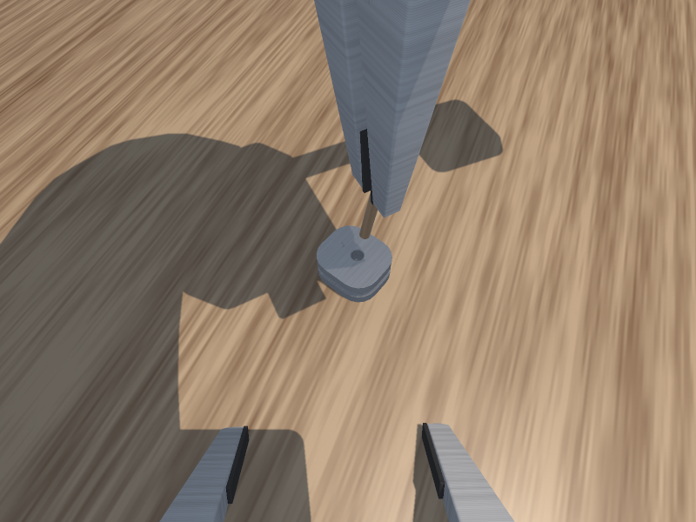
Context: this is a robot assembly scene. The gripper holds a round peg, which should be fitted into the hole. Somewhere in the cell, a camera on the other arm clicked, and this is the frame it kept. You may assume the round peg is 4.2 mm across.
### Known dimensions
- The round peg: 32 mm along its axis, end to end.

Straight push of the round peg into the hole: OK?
No. Tilt the round peg's tail end 8° to the left, pivoting on its tip. Move the round peg 3 mm to the left and 1 mm nearer to the camera. Then guide it straight in.
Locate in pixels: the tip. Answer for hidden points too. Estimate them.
(364, 234)
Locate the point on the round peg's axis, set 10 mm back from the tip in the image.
(368, 219)
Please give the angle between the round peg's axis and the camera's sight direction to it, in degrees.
36
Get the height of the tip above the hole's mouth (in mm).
13
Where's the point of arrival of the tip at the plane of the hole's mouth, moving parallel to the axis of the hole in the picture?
(363, 252)
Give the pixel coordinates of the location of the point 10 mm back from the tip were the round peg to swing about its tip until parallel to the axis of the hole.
(365, 218)
